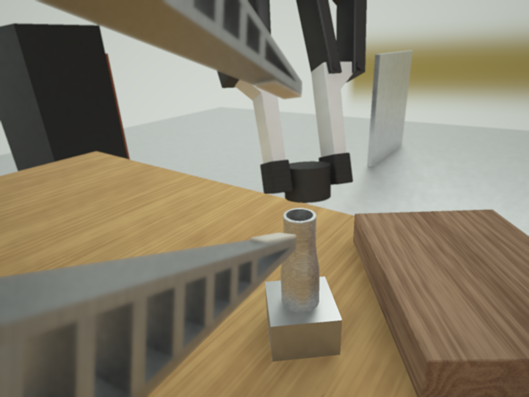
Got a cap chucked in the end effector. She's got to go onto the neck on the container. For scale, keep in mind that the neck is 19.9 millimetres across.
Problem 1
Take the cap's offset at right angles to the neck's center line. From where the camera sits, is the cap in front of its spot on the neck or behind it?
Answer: in front
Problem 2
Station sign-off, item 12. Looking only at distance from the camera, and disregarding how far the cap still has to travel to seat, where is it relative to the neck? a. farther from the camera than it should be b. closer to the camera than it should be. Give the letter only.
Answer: b
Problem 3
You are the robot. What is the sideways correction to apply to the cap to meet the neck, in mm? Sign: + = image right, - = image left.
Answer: -5 mm
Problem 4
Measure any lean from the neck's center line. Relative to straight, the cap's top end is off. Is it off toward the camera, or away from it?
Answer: away
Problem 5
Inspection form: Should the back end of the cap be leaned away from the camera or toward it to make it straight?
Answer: The back end should be leaned 8.8° toward the camera.
